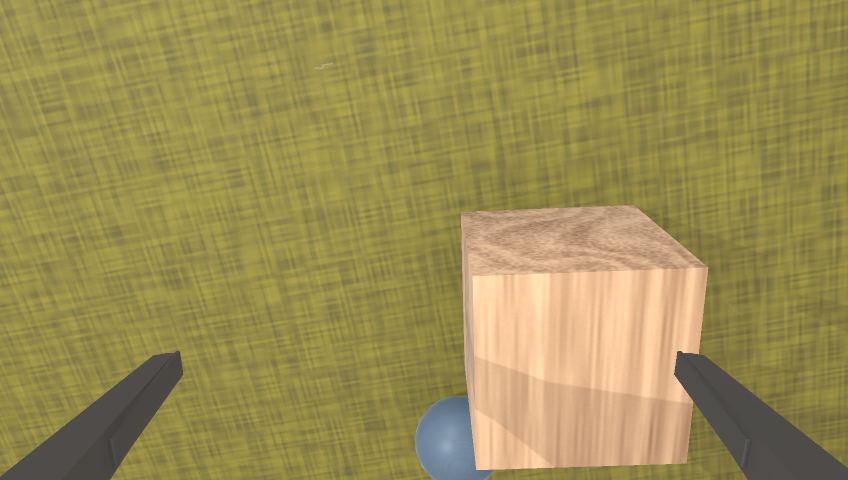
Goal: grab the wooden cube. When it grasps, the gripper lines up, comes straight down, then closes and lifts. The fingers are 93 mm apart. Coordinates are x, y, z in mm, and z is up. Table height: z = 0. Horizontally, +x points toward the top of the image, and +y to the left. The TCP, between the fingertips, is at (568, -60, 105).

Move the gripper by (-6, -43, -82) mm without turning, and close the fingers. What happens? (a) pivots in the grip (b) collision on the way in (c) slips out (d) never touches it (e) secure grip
e

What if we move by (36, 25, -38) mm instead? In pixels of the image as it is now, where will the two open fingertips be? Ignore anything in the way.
(117, 137) and (524, 136)
